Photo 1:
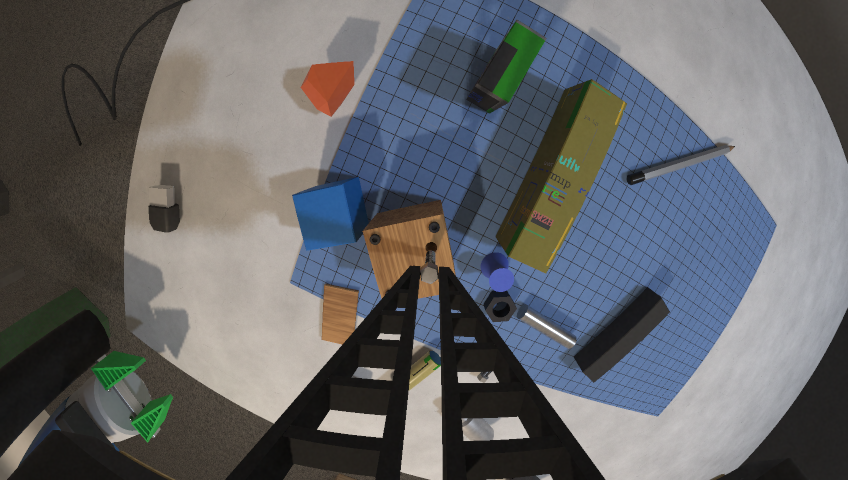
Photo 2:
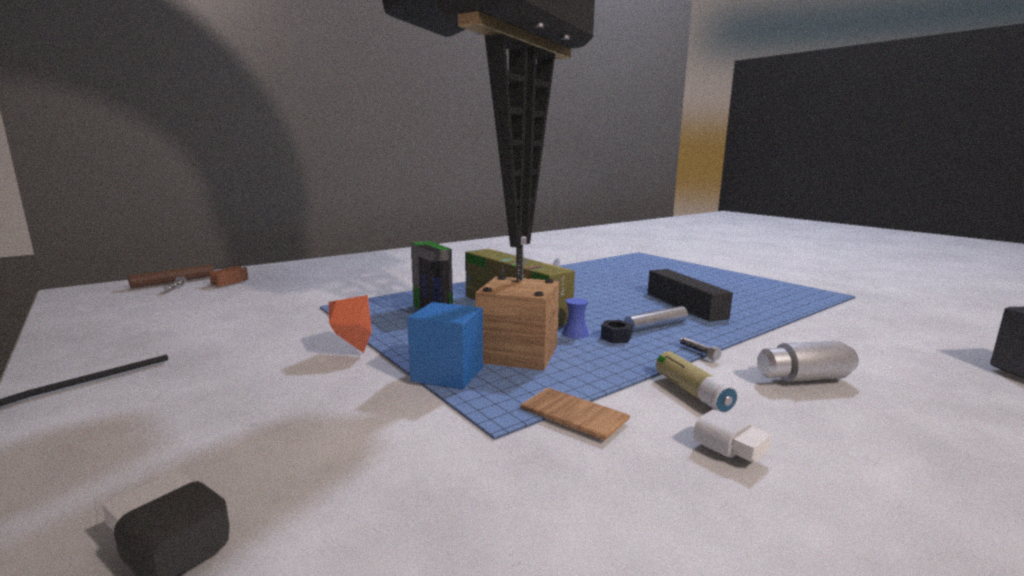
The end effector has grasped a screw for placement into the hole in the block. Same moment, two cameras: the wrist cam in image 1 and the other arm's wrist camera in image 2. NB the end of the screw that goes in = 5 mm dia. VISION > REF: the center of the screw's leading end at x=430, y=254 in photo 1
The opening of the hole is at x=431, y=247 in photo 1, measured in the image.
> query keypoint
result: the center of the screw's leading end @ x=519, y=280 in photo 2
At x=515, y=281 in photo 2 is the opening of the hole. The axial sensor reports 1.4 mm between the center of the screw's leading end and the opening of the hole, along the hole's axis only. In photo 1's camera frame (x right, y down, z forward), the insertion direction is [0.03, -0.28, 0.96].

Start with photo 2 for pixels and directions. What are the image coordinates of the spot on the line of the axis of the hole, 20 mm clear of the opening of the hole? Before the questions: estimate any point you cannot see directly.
x=515, y=250
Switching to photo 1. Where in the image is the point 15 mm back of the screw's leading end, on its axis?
x=430, y=264
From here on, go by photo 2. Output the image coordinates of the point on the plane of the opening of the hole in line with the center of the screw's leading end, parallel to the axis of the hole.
x=519, y=282
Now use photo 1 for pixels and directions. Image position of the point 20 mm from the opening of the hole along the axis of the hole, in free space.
x=430, y=261
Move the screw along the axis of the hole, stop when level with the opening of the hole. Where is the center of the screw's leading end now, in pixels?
x=430, y=253
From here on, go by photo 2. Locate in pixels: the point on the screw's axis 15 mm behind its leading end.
x=519, y=257
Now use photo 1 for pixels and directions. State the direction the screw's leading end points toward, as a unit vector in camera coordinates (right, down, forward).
[0.04, -0.27, 0.96]
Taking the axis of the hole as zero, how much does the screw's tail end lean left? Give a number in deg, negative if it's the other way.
1
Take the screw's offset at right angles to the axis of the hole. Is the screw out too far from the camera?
Yes
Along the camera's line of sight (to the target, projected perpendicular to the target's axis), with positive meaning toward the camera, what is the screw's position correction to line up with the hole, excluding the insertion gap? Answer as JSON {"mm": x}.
{"mm": 3.3}
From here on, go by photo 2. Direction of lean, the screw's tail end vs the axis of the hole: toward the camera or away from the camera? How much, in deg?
0°
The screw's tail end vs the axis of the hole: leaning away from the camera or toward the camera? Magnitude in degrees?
0°
